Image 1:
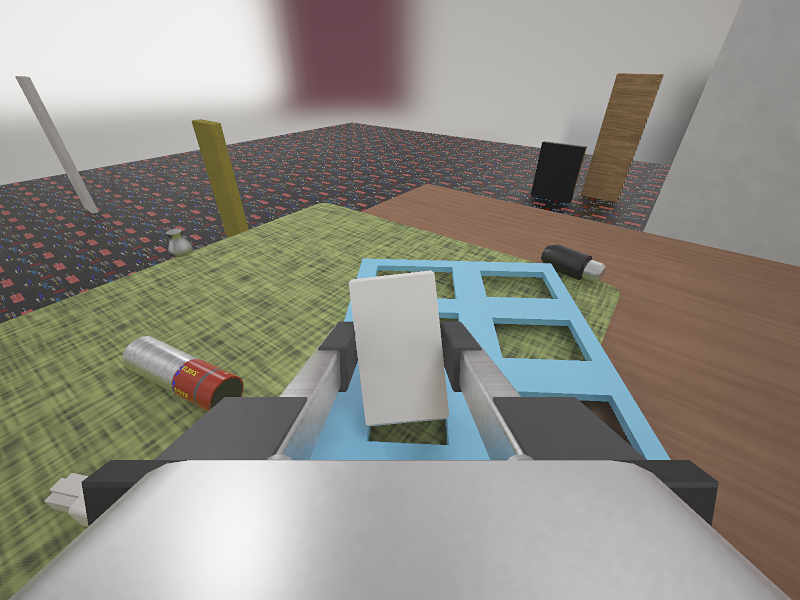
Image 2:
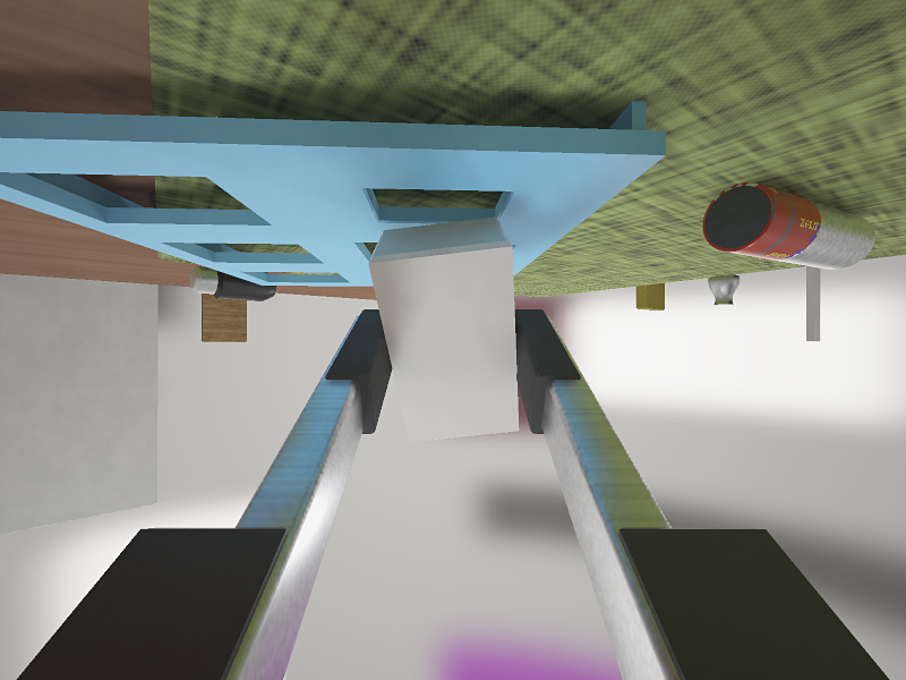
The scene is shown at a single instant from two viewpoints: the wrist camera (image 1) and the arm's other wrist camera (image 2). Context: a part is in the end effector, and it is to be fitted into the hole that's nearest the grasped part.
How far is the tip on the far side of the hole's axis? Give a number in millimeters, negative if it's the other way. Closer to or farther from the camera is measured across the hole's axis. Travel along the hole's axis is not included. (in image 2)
-3.1
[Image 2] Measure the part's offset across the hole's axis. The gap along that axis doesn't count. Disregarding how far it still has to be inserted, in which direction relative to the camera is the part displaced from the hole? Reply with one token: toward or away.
toward
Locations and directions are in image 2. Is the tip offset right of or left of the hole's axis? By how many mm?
right, 0.3 mm
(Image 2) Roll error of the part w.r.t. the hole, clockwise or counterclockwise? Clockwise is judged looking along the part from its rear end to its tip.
counterclockwise
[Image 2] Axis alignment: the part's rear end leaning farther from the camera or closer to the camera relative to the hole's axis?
farther
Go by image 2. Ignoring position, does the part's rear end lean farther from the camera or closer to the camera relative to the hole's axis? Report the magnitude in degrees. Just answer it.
farther, 31°
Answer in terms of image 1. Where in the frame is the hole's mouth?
(408, 417)
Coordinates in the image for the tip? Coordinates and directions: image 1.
(408, 411)
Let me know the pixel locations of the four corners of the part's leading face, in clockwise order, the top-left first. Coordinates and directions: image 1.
(375, 405), (441, 399), (446, 418), (369, 426)
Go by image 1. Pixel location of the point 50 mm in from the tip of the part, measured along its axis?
(395, 302)
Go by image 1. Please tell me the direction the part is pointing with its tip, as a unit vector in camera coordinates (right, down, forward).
[0.11, 0.99, 0.07]
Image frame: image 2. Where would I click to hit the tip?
(439, 234)
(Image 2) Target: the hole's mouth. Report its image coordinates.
(438, 208)
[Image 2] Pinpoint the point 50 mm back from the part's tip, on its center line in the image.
(458, 383)
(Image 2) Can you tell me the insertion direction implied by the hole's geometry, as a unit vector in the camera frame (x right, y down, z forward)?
[0.00, -1.00, 0.00]
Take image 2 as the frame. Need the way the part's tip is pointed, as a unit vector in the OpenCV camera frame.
[-0.11, -0.85, -0.51]
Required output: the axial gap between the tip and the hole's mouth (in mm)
8.0 mm
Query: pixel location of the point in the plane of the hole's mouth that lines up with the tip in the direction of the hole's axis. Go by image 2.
(439, 205)
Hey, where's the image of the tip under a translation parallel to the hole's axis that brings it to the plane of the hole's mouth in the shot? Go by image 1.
(407, 422)
